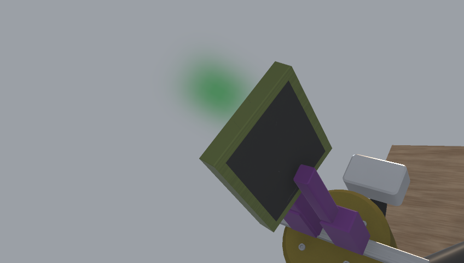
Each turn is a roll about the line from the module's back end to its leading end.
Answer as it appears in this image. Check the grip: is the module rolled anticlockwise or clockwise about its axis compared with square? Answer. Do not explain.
Clockwise
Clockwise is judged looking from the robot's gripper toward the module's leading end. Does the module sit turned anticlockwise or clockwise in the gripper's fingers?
Anticlockwise
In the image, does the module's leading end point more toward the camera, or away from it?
Toward
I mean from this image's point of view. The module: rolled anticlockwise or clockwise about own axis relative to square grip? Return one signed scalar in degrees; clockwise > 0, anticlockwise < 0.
+10
